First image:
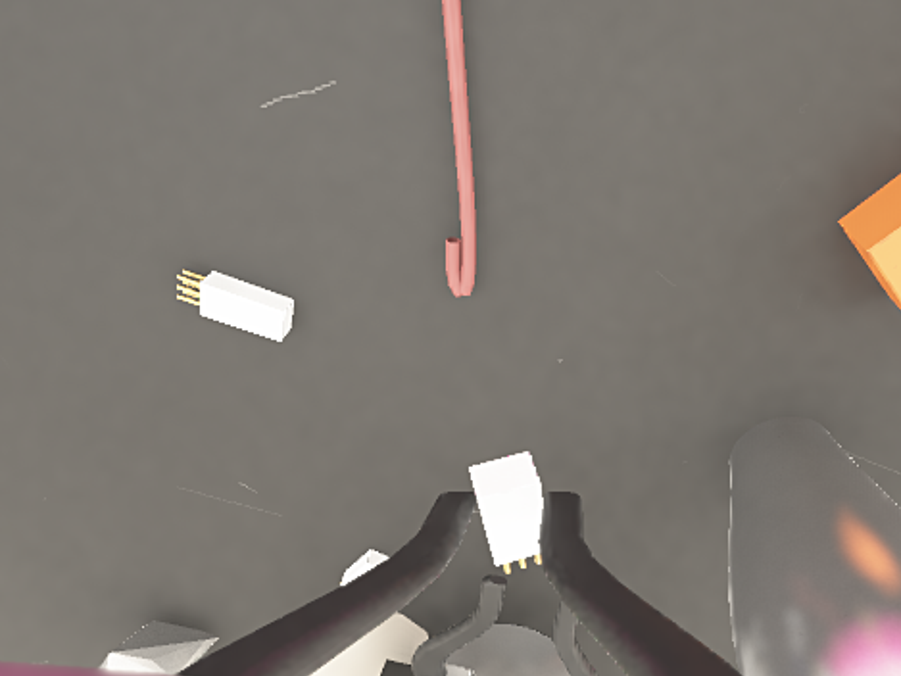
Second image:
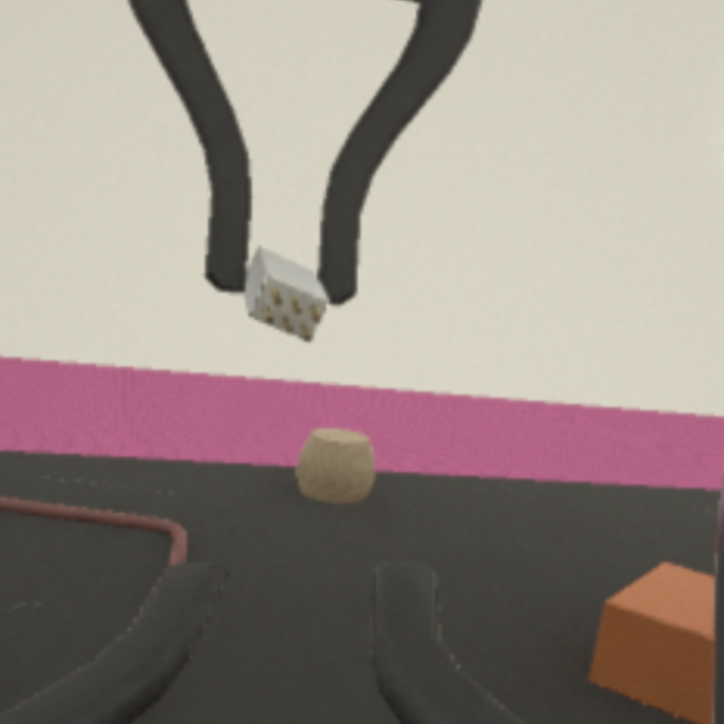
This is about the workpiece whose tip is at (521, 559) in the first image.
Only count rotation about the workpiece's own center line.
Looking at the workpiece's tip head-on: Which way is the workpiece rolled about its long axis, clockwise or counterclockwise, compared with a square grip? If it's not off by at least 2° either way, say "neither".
Clockwise

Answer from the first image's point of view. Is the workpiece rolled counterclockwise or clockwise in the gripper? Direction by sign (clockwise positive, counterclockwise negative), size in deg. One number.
-18

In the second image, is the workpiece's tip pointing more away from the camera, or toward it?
Toward

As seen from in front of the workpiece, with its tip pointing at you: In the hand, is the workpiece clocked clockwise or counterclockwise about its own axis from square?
Clockwise

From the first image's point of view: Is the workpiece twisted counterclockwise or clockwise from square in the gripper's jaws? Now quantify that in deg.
18° counterclockwise
